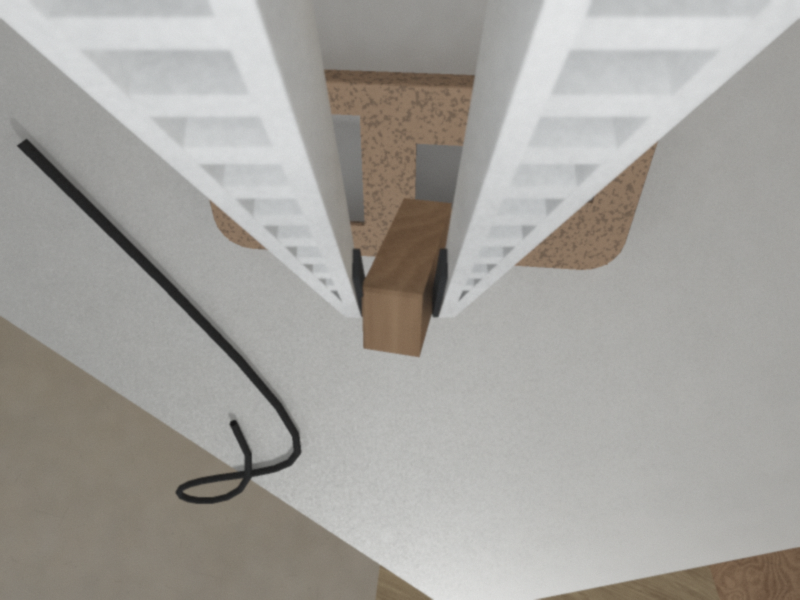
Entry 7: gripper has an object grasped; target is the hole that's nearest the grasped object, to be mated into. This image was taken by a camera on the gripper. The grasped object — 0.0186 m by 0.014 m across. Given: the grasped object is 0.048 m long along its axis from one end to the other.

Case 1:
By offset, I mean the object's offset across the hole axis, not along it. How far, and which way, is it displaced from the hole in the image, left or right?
4.2 mm left

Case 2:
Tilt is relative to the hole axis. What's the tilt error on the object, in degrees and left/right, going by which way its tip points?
7° right

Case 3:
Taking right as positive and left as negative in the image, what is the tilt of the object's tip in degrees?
7°

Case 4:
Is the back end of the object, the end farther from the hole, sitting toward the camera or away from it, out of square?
Toward the camera

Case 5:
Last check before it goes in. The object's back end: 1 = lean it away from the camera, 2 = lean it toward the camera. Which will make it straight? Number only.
1

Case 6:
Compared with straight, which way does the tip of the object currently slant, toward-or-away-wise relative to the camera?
Away from the camera

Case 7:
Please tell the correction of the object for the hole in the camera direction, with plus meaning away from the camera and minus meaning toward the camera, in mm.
+4.4 mm

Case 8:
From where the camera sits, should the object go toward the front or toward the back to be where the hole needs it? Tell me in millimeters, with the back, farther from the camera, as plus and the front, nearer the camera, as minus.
+4.4 mm

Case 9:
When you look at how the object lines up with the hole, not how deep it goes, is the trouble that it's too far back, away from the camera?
No
